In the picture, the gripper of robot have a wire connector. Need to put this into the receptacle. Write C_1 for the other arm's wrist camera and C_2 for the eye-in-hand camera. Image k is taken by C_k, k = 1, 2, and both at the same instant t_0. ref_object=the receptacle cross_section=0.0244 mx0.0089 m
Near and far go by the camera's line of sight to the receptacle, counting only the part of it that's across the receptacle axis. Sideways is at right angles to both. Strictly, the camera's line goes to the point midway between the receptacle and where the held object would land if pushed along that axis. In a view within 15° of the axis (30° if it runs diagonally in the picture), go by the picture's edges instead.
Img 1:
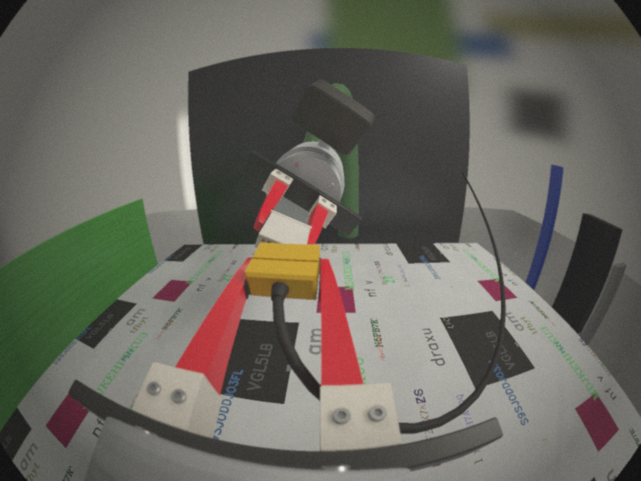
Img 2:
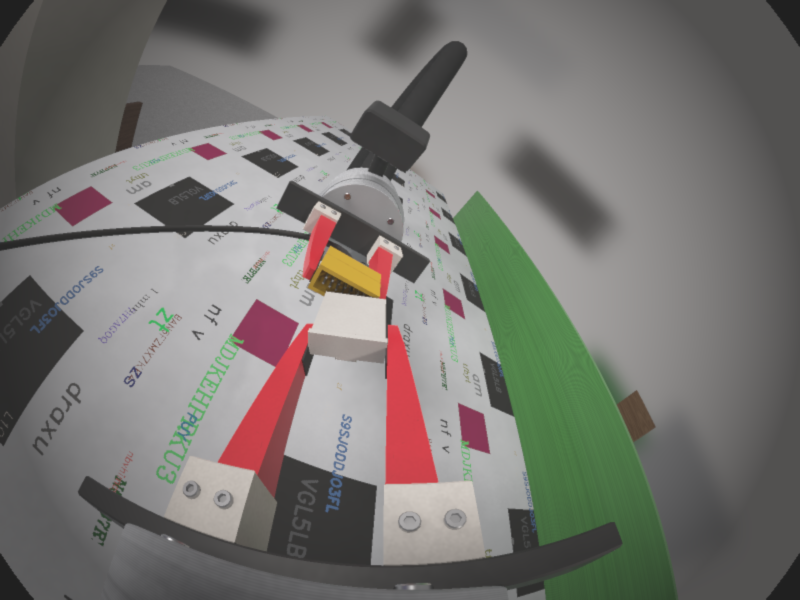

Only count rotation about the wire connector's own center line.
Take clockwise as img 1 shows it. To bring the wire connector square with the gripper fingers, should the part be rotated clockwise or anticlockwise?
clockwise
